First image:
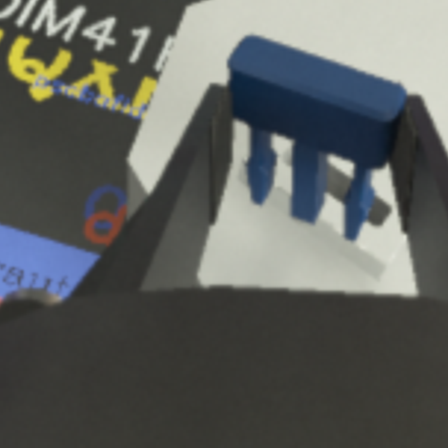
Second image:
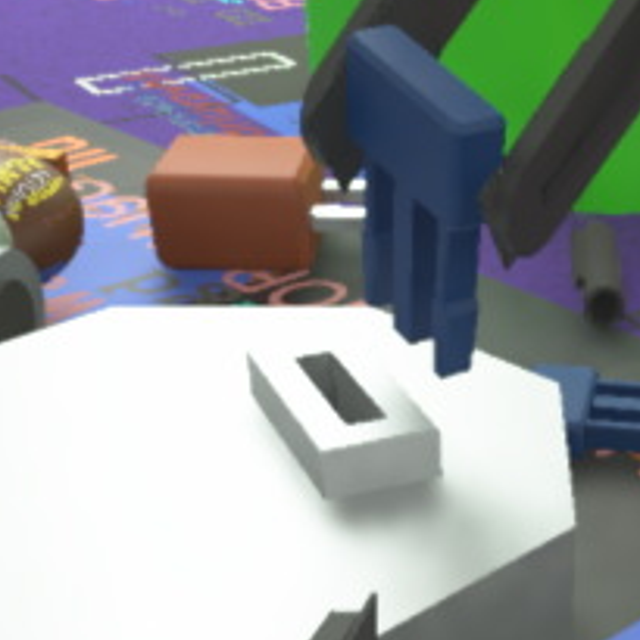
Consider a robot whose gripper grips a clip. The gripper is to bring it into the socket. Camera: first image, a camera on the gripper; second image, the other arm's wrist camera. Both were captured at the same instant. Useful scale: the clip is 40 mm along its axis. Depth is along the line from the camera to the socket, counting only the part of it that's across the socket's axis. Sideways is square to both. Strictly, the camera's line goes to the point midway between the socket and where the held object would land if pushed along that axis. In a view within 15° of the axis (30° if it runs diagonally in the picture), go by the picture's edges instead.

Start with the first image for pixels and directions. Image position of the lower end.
(307,211)

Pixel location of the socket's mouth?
(336,183)

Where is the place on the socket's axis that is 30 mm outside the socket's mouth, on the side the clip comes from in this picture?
(373,105)

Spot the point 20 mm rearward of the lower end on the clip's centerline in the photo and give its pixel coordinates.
(311,149)

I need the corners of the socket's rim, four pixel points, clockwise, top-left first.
(295,138), (394,208), (378,230), (278,158)

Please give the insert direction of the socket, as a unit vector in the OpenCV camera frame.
[-0.20, 0.49, 0.85]

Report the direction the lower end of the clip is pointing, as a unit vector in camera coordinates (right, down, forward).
[-0.03, 0.59, 0.81]

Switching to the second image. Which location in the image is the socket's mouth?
(338,386)

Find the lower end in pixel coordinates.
(416,335)

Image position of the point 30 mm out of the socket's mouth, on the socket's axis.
(320,185)

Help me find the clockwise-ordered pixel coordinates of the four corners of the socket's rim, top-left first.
(290,356), (331,349), (389,418), (345,426)

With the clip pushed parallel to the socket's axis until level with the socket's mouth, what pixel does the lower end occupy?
(418,373)

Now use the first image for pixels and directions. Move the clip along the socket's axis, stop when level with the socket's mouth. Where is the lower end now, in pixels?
(301,224)

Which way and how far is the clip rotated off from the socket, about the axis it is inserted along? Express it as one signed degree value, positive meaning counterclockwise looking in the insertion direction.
+10°

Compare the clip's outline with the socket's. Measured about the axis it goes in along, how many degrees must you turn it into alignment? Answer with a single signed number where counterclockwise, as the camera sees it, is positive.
-10 degrees

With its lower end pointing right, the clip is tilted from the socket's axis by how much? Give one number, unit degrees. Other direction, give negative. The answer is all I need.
+11

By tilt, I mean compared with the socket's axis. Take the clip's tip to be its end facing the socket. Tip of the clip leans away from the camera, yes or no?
No

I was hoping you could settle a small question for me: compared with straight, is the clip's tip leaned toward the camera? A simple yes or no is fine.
Yes

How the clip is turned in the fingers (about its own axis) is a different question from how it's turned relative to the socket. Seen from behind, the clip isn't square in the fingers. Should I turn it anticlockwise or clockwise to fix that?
anticlockwise

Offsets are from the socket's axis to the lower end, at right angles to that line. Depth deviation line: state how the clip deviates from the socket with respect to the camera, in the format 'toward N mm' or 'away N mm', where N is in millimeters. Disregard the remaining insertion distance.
toward 12.8 mm

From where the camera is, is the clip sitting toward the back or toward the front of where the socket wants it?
front
